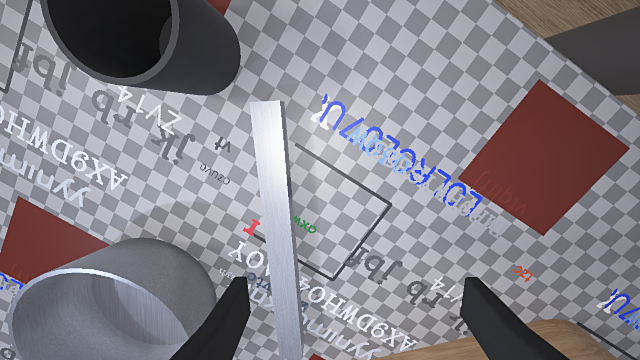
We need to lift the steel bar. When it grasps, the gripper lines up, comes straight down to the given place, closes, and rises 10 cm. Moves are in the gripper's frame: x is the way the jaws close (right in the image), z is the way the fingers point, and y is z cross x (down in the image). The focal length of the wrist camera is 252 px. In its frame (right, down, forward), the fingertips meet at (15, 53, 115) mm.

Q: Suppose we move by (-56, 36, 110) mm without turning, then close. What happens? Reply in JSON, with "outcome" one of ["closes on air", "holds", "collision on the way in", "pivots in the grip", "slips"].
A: {"outcome": "holds"}

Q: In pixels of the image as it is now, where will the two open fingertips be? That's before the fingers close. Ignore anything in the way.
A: (229, 244) and (333, 244)

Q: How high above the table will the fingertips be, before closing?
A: 16 mm
